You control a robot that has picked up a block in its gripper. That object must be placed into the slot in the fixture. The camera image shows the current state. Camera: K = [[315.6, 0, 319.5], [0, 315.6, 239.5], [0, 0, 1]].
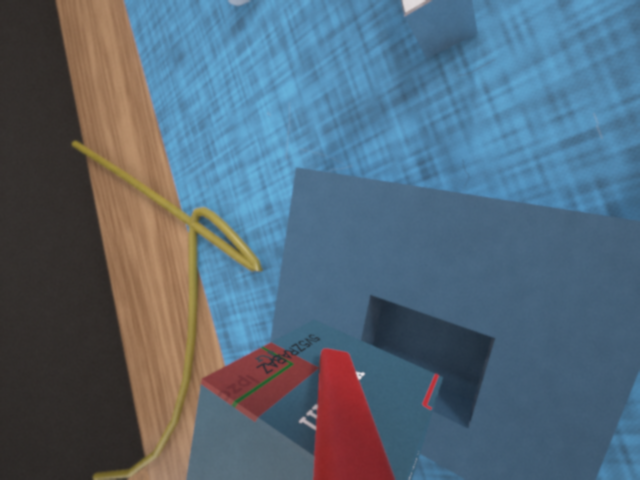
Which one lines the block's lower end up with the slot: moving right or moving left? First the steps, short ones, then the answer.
Leading end at (361, 389), slot at (416, 357)
Gap along the axis ≈ 35.8 mm
Pushed straight in, it lands at (400, 341)
Its miss has a component of 16.2 px left
Scale that way ≈ 2.88 px/mm
Offset = 16.2 / 2.88 = 5.6 mm
Final answer: right
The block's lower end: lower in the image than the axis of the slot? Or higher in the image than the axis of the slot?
higher
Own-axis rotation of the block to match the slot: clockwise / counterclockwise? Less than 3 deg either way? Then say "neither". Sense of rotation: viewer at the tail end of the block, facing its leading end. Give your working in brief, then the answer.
Across its leading end, its midline runs from (307, 361) to (426, 424)
Matched to the slot, that would run from (307, 362) to (426, 422)
So it's rolled about 1° clockwise
Final answer: neither
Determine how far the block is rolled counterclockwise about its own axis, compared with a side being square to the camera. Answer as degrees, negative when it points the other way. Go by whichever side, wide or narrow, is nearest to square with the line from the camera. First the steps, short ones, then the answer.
Across its leading end, its midline runs from (307, 361) to (426, 424)
Square to the camera, that would run from (315, 343) to (415, 443)
So it's rolled about 21° counterclockwise
Final answer: 21
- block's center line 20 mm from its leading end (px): (324, 433)
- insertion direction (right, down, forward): [0.51, -0.08, 0.86]
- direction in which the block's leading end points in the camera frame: [0.49, -0.05, 0.87]
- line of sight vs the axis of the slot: 28 deg
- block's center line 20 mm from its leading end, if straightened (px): (323, 436)
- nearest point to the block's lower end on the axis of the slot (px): (381, 413)
